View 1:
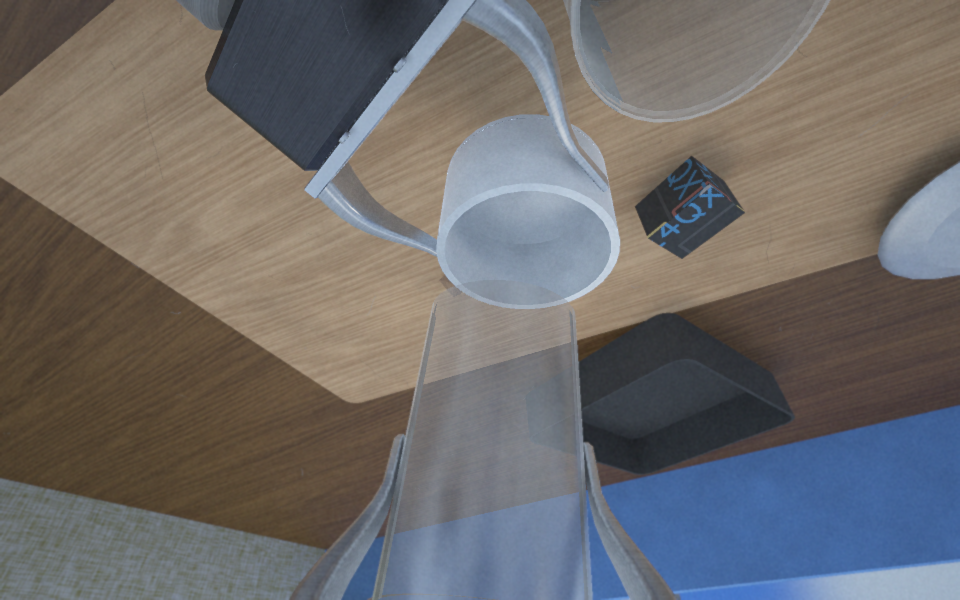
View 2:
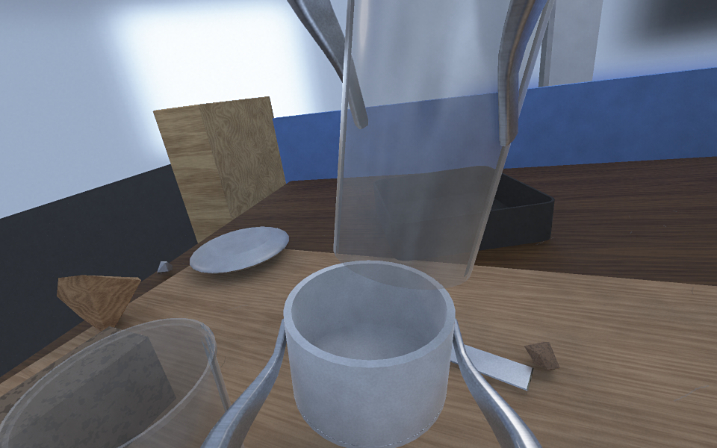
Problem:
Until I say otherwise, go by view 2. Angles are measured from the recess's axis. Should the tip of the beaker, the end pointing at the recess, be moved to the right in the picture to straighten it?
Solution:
Yes
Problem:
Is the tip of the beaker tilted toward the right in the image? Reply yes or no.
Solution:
no
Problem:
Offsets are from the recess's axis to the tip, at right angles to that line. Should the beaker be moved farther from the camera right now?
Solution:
No
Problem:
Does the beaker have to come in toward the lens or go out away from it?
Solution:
in
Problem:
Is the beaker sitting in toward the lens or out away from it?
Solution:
out
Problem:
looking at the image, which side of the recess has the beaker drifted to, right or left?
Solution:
right
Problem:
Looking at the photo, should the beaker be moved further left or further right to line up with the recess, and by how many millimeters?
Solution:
Further left, 13 mm
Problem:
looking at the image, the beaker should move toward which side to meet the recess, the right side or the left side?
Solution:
the left side
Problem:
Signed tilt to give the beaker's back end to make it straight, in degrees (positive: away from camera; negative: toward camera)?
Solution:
-4°
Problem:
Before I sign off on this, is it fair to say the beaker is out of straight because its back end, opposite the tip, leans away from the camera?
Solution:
Yes
